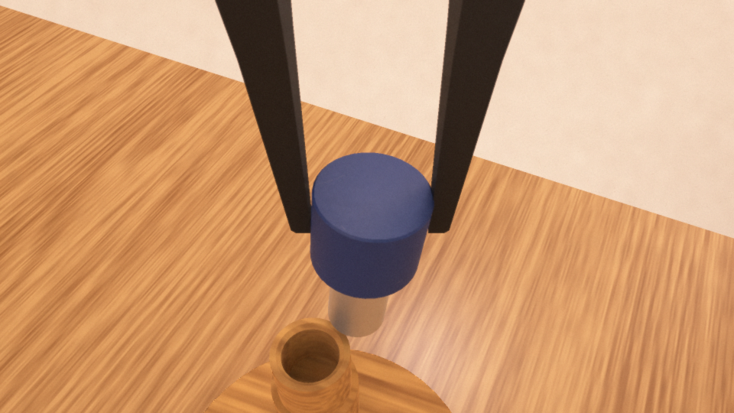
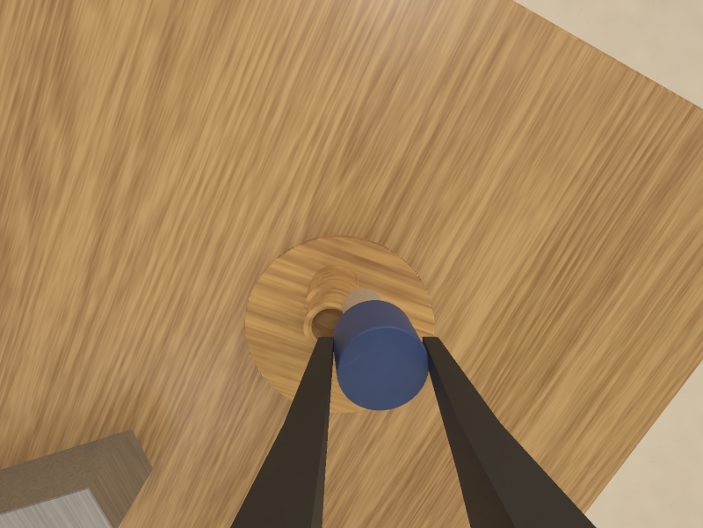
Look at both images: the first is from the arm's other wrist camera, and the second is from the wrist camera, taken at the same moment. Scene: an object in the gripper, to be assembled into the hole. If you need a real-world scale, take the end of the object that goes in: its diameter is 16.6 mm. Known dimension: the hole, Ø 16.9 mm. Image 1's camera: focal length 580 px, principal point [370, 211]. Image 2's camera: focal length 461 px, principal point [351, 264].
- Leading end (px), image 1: [356, 311]
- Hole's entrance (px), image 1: [310, 352]
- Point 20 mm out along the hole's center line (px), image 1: [304, 316]
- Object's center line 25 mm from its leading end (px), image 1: [363, 260]
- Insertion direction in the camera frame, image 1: [0.00, 0.66, 0.75]
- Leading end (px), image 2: [363, 308]
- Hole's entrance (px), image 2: [331, 328]
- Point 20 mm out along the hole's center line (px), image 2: [328, 349]
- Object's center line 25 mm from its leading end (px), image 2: [371, 333]
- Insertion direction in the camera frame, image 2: [0.00, -0.27, 0.96]
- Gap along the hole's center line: 5 mm
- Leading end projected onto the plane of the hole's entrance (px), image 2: [362, 304]
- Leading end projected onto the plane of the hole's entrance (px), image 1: [356, 319]

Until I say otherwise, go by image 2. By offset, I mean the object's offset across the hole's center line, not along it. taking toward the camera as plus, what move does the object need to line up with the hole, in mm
-11 mm

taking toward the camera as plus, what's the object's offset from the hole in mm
+11 mm
